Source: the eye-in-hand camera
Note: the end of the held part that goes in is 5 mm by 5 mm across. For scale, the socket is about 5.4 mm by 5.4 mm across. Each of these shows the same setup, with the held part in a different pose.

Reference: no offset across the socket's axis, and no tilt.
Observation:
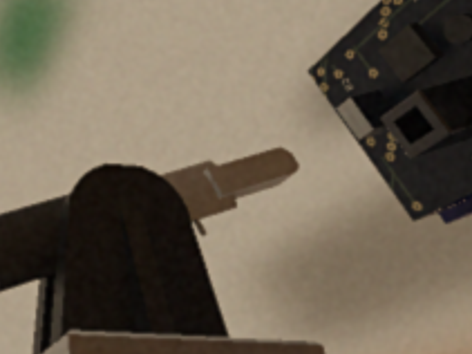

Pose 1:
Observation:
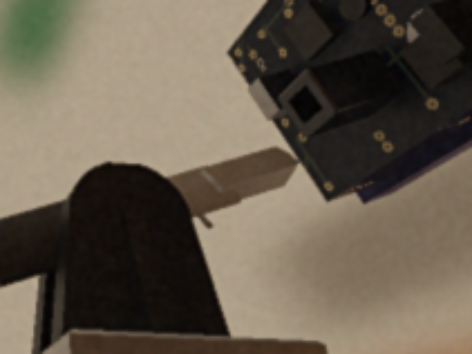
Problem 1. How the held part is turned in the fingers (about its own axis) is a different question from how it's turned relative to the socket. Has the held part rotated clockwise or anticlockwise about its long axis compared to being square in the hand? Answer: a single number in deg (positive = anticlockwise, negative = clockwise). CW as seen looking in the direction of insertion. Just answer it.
19.1
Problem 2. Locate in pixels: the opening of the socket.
[304, 104]

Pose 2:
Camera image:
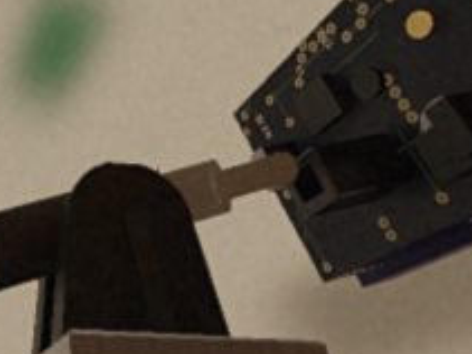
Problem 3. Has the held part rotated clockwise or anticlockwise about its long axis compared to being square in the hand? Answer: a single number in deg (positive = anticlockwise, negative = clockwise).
-19.2
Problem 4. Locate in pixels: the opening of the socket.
[306, 183]

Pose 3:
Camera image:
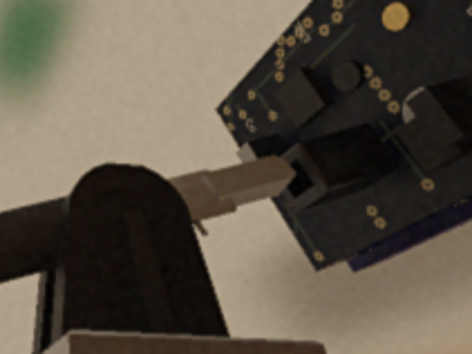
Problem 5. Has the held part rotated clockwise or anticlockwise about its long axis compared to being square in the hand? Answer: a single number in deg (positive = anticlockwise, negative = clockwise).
12.0
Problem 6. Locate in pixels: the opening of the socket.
[295, 178]

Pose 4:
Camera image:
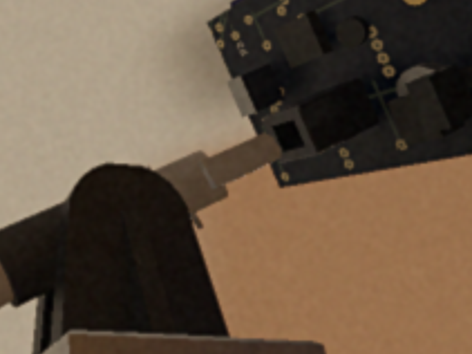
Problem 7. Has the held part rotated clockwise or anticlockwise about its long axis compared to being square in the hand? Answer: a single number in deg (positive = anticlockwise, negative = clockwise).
-7.7
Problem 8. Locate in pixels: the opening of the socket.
[288, 136]

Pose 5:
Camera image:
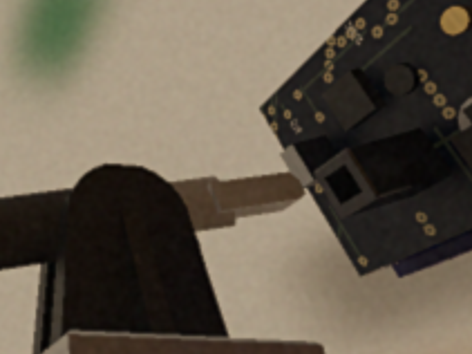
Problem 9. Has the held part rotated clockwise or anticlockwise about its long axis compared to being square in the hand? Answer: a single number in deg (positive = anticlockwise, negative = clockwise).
-0.1
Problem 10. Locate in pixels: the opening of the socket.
[342, 184]

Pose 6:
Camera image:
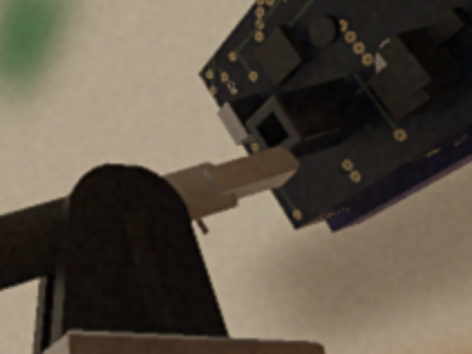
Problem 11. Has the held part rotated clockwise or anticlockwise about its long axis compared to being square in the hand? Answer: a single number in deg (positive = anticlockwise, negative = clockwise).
6.2
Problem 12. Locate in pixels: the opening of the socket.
[271, 131]

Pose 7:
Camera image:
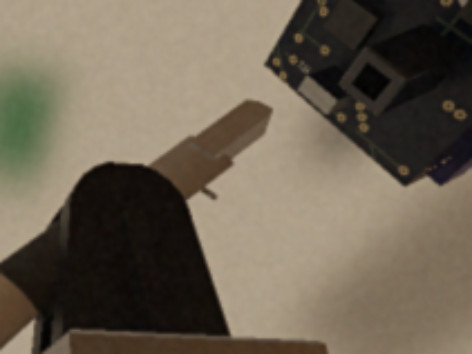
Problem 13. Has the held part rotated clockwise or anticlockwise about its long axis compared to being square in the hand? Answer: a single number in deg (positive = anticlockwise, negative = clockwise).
20.6
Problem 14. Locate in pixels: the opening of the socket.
[370, 82]
